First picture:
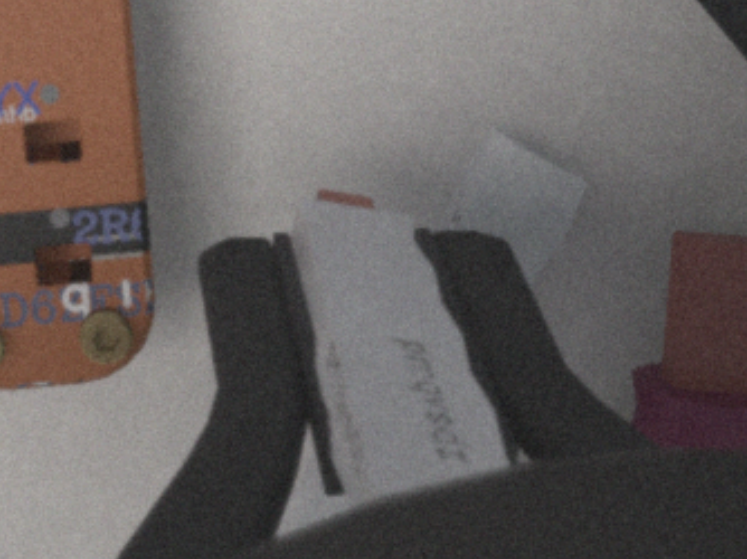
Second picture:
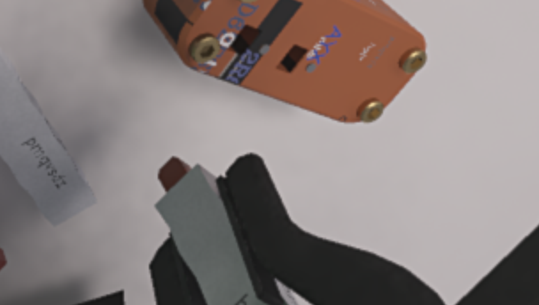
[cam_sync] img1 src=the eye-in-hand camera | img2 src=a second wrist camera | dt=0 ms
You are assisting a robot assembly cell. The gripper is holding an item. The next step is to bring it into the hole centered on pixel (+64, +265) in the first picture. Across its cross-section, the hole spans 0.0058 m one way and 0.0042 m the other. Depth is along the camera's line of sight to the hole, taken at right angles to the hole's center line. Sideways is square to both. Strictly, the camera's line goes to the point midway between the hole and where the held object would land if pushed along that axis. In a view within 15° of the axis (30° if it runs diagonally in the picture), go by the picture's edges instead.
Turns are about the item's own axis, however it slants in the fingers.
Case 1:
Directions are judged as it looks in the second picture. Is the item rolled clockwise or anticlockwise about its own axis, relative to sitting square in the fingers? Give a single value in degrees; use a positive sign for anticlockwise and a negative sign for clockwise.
-10

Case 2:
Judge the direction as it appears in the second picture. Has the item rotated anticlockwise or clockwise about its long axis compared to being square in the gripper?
clockwise

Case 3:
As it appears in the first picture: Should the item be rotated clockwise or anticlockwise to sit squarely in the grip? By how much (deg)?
anticlockwise, 10°

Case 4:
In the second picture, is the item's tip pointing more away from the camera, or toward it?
away

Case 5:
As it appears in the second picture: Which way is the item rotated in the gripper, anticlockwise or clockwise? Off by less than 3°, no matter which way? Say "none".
clockwise
